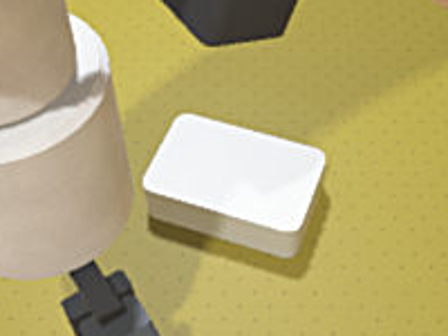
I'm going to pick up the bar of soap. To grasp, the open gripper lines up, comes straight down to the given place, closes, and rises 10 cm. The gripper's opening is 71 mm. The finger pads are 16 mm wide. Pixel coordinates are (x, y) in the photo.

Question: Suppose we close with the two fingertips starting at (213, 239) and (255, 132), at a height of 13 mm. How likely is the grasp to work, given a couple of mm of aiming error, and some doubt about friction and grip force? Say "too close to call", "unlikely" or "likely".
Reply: likely
